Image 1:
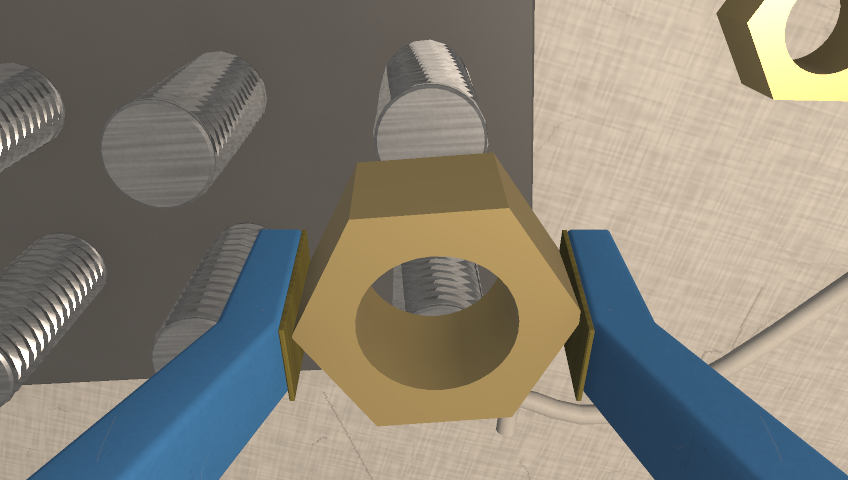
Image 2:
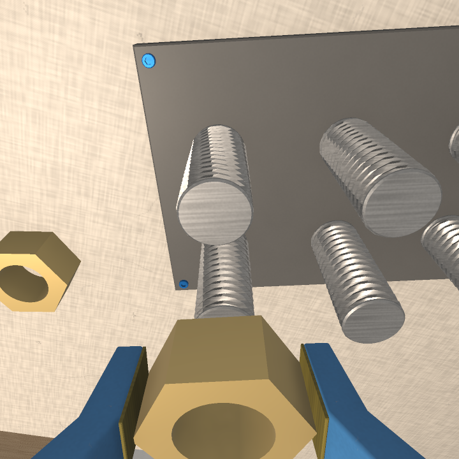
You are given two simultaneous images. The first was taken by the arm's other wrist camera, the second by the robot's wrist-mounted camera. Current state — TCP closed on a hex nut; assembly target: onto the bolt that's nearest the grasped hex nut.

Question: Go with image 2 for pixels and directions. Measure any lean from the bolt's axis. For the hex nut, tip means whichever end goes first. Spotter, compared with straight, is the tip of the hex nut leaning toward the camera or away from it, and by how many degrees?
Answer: Away from the camera, 5°

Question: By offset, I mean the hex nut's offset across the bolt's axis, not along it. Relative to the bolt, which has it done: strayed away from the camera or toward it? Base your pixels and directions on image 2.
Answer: toward

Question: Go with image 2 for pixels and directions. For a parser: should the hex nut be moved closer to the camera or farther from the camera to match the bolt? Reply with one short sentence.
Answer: It should be moved farther from the camera.

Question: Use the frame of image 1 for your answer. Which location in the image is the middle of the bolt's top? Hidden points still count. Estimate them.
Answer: (430, 142)

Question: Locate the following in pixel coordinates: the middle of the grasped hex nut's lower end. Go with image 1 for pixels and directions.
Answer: (432, 258)

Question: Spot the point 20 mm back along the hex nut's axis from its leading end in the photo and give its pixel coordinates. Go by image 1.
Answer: (437, 325)

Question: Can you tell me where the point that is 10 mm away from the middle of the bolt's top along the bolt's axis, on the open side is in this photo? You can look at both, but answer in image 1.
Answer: (432, 157)

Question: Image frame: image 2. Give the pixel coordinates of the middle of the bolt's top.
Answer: (224, 330)

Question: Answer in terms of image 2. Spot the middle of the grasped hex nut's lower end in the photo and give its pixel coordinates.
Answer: (224, 368)

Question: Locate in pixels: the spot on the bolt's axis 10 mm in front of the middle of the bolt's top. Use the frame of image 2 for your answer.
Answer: (224, 352)

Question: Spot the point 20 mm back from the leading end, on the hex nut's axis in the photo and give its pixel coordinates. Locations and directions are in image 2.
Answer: (223, 435)

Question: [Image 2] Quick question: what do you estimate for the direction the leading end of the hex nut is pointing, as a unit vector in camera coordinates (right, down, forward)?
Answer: [0.00, -0.45, 0.89]

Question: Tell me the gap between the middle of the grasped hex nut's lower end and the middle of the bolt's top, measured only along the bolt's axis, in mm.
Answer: 26 mm

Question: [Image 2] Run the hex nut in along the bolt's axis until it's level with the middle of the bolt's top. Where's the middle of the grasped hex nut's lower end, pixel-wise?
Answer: (225, 303)

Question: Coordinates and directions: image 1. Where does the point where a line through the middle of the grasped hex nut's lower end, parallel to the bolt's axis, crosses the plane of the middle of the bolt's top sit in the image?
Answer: (429, 204)

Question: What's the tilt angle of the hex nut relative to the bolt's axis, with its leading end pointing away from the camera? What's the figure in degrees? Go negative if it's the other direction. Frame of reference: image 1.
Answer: -5
